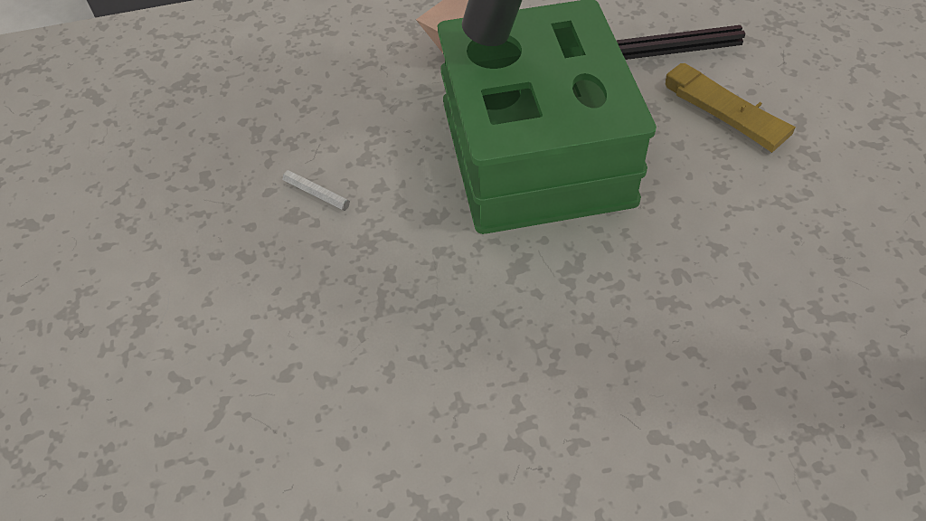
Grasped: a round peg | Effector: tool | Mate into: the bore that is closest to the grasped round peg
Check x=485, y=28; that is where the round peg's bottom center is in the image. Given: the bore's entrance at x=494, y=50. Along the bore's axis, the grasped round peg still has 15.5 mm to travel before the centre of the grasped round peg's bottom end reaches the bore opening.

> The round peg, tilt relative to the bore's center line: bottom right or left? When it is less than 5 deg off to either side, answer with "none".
left
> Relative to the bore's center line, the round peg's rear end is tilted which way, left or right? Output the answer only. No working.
right
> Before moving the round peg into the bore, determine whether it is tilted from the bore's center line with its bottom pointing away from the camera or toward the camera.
away
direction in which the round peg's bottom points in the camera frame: [-0.23, 0.53, 0.82]
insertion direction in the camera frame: [0.04, 0.59, 0.81]
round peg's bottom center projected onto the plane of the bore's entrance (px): x=486, y=50
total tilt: 16 deg
